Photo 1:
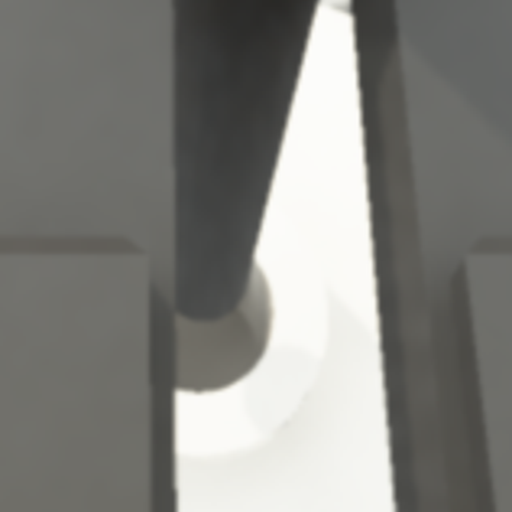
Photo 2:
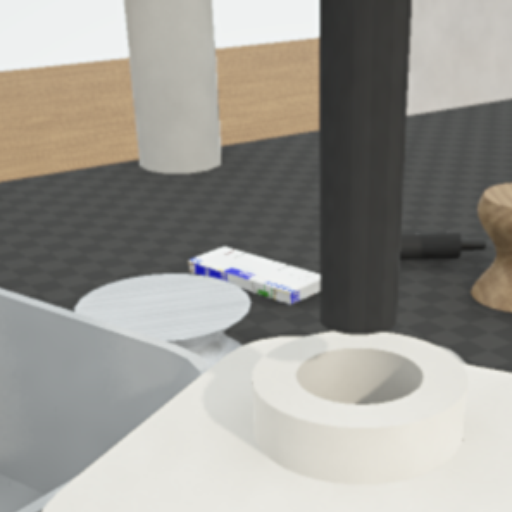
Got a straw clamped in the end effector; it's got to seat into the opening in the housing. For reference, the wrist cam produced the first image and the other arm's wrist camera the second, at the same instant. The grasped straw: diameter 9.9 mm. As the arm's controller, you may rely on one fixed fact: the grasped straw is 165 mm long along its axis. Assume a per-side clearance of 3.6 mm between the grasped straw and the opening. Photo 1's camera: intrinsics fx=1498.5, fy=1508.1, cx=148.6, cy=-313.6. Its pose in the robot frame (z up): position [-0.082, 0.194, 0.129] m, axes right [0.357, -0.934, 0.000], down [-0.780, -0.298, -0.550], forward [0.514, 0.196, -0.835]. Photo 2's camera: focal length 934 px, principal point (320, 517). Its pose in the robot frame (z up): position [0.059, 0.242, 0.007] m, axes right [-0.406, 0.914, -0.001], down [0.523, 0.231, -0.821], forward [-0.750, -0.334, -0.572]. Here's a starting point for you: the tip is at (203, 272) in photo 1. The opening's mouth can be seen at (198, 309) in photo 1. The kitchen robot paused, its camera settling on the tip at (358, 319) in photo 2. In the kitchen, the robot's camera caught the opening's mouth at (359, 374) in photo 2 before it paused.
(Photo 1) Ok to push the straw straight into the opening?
Yes. It's lined up and straight, so slide it straight in.
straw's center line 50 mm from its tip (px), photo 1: (222, 130)
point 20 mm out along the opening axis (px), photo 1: (203, 268)
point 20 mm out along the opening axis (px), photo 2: (363, 226)
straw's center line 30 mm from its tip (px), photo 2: (364, 60)
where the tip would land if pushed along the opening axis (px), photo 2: (356, 381)
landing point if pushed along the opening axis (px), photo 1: (200, 290)
